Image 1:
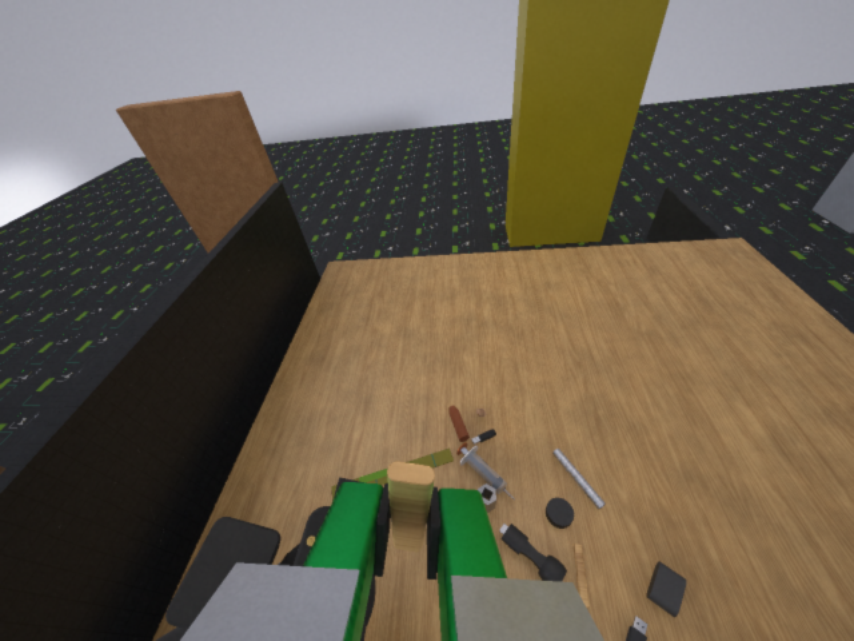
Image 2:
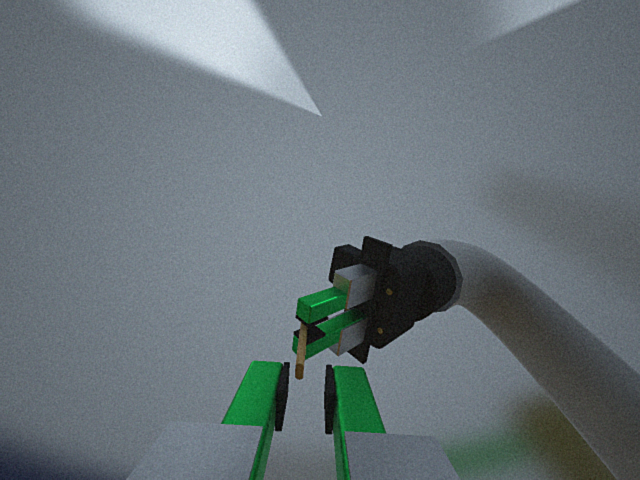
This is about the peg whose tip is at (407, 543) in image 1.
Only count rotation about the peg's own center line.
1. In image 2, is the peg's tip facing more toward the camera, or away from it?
toward

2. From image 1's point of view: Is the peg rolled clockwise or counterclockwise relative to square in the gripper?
clockwise

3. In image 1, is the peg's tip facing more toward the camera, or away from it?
away
